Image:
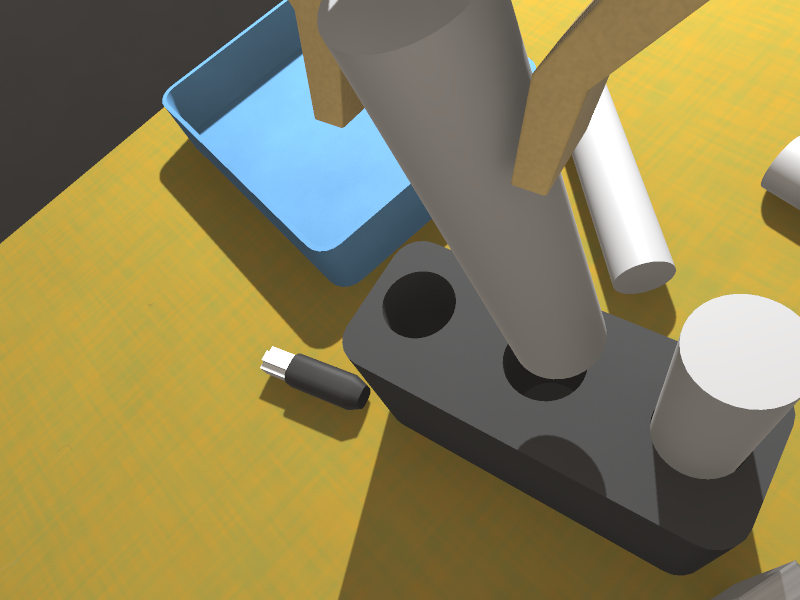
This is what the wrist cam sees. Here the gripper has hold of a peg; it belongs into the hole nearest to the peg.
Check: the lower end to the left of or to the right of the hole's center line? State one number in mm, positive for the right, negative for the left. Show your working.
Lower end at [558, 335], hole at [544, 361]
Gap along the axis ≈ 26.3 mm
Pushed straight in, it lands at [560, 371]
Its miss has a component of 14.6 px to the right
Scale that way ≈ 3.3 px/mm
Offset = 14.6 / 3.3 = 4.4 mm
Answer: +4.4
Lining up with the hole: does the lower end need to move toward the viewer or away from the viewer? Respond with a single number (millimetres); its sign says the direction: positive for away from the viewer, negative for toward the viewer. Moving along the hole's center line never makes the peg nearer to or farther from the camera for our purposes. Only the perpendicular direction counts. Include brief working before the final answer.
Lower end at [558, 335], hole at [544, 361]
Gap along the axis ≈ 26.3 mm
Pushed straight in, it lands at [560, 371]
Its miss has a component of 10.5 px toward the viewer
Scale that way ≈ 3.0 px/mm
Offset = 10.5 / 3.0 = 3.5 mm
Answer: +3.5
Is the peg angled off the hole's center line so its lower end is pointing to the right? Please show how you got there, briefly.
Lower end at [558, 335]
50 mm back along its center line: [514, 236]
If it were straight, that would be at [552, 234]
The difference has a component of 38.2 px to the left
At about 4.91 px/mm, that's 38.2 / 4.91 = 7.8 mm
Its top leans asin(7.8 / 50) = 9° that way, so its lower end points to the right
Answer: yes
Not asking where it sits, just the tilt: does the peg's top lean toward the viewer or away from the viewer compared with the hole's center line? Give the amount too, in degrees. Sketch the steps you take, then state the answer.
If it were straight, the peg would be seen about 25° from end-on
It's seen about 27° from end-on
Its top leans 27 - 25 = 2° away from the viewer, so its lower end points toward the viewer
Answer: away, 2°
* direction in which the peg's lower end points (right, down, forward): [0.38, 0.46, 0.80]
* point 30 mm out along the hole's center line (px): [540, 319]
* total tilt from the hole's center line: 9°
